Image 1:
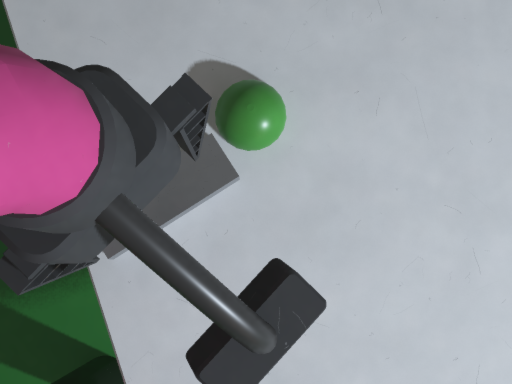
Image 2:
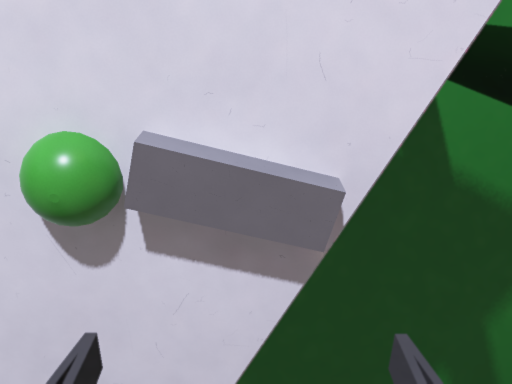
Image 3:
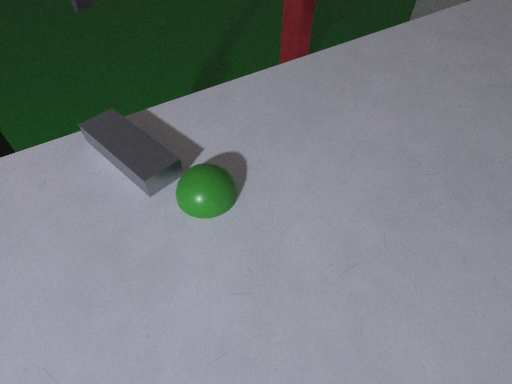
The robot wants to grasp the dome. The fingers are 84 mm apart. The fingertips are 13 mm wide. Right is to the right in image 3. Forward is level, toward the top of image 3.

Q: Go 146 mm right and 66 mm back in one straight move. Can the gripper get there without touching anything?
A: Yes.
